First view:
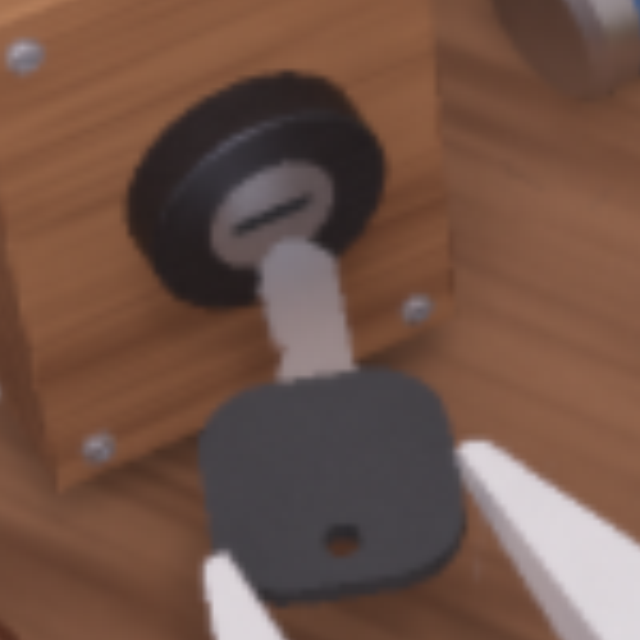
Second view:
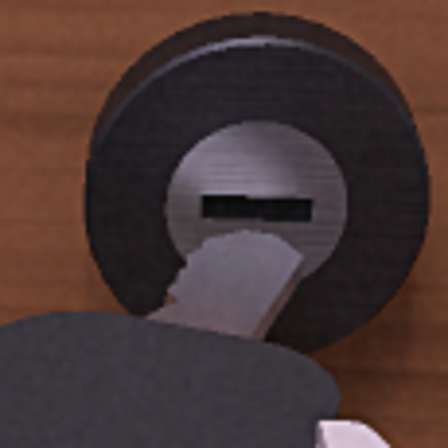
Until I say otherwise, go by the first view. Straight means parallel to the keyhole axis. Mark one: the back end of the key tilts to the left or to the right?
left
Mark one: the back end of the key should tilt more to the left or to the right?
right
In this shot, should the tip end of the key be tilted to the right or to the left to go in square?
It should be tilted to the left.
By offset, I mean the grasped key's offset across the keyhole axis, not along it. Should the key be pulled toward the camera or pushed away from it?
pulled
